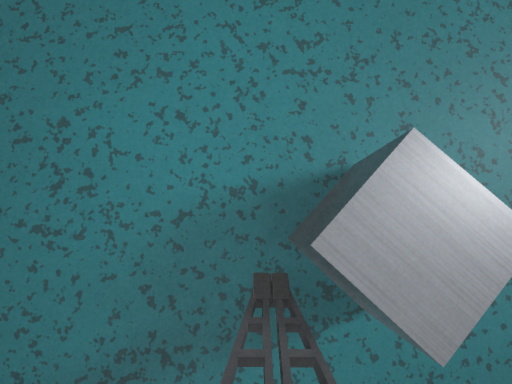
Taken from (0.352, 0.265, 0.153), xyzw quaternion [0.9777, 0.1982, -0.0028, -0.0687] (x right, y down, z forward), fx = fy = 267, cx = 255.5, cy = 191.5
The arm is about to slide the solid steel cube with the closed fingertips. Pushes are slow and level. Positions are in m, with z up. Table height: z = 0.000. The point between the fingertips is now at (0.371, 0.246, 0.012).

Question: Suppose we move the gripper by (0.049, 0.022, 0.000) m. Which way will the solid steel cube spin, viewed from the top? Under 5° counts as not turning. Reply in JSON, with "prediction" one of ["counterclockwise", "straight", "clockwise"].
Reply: {"prediction": "counterclockwise"}

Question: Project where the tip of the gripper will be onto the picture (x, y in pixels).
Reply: (375, 274)

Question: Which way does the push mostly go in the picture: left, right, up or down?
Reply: right

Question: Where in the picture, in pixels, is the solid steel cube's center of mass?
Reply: (385, 237)

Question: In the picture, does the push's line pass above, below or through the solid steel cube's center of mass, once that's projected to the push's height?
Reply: Below it
